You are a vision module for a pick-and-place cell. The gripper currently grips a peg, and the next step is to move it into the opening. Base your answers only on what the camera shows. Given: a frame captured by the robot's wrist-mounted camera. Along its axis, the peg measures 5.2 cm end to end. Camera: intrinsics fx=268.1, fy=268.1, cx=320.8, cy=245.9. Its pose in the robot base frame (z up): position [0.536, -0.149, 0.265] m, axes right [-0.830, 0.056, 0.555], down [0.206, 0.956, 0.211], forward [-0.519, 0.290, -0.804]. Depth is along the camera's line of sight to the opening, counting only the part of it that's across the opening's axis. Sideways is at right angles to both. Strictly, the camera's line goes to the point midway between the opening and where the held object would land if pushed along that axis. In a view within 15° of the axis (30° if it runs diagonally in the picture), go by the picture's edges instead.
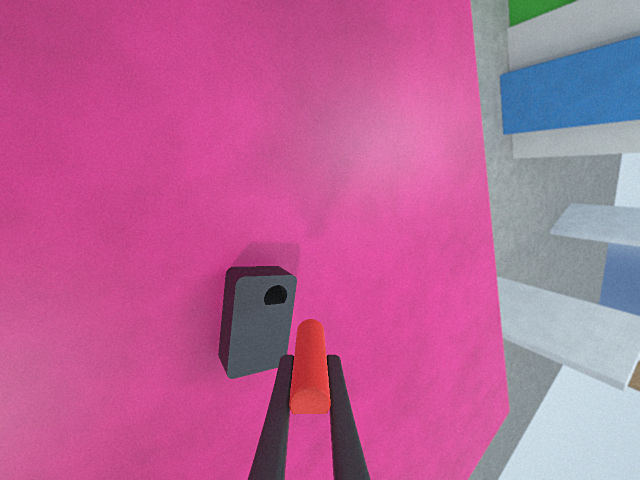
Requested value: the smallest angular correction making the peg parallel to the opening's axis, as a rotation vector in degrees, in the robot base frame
[-5, -31, 0]
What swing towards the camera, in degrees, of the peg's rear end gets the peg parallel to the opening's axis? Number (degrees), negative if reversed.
-24
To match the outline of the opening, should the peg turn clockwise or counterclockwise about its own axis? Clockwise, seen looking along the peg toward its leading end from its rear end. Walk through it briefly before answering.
Across its leading end, its midline runs from [298, 331] to [323, 331]
Matched to the opening, that would run from [298, 329] to [322, 332]
So it's rolled about 8° counterclockwise
Answer: Clockwise
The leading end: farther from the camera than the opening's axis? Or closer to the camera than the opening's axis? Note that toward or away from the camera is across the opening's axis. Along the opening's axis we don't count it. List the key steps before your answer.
Leading end at [310, 331], opening at [275, 297]
Gap along the axis ≈ 36.8 mm
Pushed straight in, it lands at [281, 305]
Its miss has a component of 9.4 px farther from the camera
Scale that way ≈ 1.26 px/mm
Offset = 9.4 / 1.26 = 7.5 mm
Answer: Farther
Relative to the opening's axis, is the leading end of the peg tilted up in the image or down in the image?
Up
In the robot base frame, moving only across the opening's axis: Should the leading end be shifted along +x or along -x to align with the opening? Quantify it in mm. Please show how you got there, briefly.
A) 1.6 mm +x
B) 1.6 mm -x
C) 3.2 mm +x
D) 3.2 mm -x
Move down in the image ≈ -1.5 mm, along [0.81, 0.59, 0.00]
Move farther from the camera ≈ -7.4 mm, along [-0.59, 0.81, 0.00]
x: -1.5 × 0.81 + -7.4 × -0.59 = 3.2 mm
Answer: C
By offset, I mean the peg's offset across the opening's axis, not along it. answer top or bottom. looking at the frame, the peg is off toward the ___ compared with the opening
bottom
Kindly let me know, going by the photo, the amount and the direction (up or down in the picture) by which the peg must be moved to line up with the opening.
Up, 1.5 mm
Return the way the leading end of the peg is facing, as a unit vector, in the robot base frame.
[-0.52, 0.09, -0.85]
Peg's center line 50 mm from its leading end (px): [309, 400]
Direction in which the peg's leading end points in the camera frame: [-0.03, -0.20, 0.98]
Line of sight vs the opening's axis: 34°
